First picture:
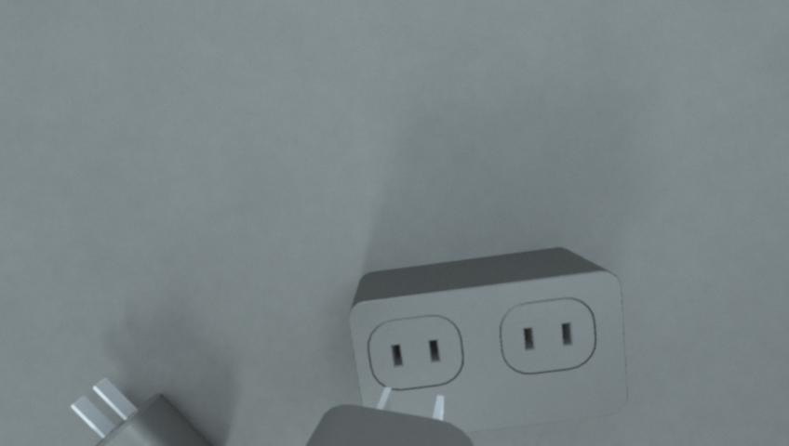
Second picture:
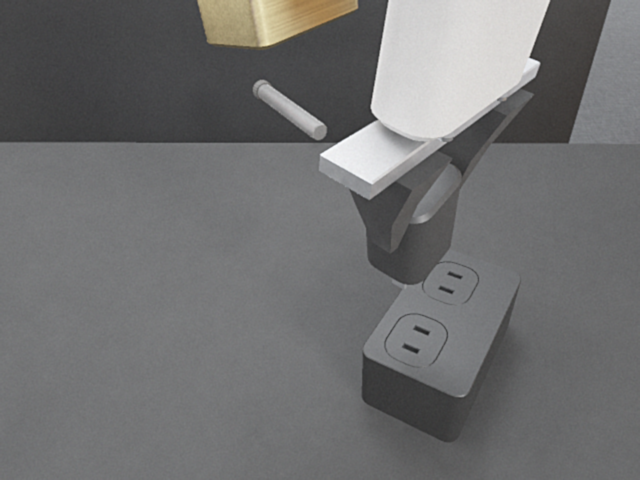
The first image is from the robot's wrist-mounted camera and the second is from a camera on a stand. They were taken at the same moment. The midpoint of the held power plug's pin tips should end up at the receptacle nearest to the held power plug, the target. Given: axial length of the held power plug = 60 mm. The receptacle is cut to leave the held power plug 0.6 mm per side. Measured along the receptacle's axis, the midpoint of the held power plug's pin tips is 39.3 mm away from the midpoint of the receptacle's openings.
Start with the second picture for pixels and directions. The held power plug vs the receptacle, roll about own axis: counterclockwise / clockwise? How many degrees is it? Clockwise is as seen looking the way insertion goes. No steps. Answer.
9° clockwise

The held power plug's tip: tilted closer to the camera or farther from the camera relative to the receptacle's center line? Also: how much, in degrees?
14° farther

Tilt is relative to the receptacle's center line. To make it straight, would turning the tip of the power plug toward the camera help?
Yes

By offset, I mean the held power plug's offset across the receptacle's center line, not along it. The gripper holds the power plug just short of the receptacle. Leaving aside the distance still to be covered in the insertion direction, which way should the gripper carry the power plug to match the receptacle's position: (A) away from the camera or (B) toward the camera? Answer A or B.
B

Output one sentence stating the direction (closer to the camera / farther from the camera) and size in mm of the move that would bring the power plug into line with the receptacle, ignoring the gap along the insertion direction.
Move it 1.3 mm closer to the camera.
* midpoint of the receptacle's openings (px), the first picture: (415, 353)
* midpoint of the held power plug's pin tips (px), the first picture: (414, 401)
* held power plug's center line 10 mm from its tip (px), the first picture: (405, 431)
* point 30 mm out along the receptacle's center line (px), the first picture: (420, 405)
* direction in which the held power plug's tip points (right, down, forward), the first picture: [0.24, -0.24, 0.94]
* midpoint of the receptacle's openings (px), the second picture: (416, 339)
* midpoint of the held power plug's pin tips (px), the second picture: (407, 275)
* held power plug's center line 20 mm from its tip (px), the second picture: (409, 248)
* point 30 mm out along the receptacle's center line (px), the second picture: (421, 294)
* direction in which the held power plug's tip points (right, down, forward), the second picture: [0.09, 0.59, 0.80]
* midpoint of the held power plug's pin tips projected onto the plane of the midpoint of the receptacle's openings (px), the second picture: (401, 335)
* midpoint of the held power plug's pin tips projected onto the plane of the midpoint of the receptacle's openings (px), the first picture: (409, 334)

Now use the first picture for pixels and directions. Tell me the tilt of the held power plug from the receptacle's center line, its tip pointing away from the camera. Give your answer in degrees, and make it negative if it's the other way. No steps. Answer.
-5
